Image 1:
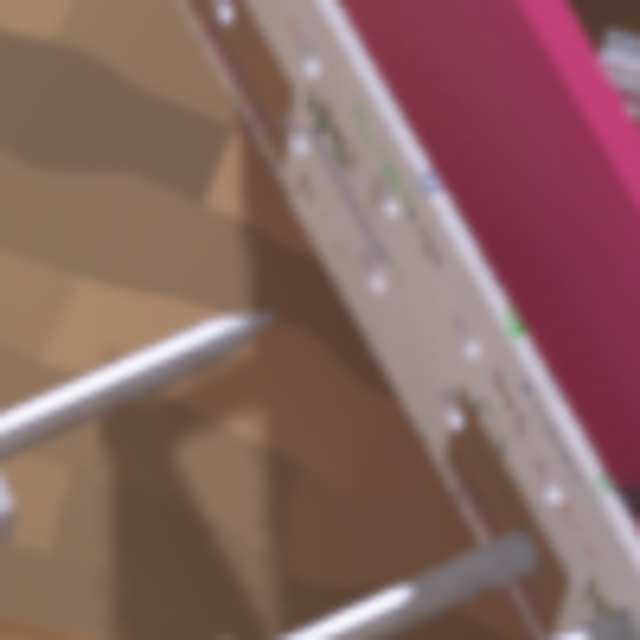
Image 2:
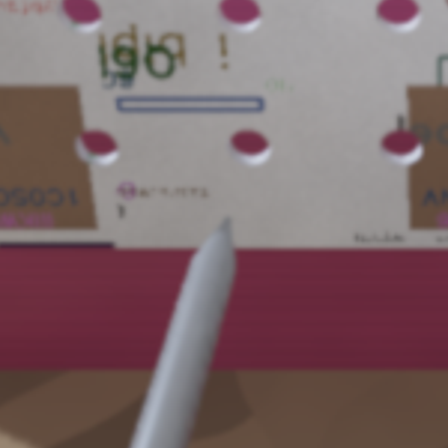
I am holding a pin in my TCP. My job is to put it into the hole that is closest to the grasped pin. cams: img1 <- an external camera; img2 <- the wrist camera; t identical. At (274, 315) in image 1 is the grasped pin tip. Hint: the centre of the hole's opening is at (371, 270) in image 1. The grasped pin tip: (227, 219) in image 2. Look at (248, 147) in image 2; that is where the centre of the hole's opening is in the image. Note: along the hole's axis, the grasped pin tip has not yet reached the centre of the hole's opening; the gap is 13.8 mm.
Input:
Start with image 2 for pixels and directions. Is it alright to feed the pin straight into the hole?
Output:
Yes. It's lined up and straight, so slide it straight in.
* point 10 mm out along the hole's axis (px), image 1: (301, 302)
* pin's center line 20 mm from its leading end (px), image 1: (131, 379)
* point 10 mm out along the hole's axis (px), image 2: (233, 197)
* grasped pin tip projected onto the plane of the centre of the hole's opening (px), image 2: (248, 148)
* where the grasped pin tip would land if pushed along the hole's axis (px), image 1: (371, 271)
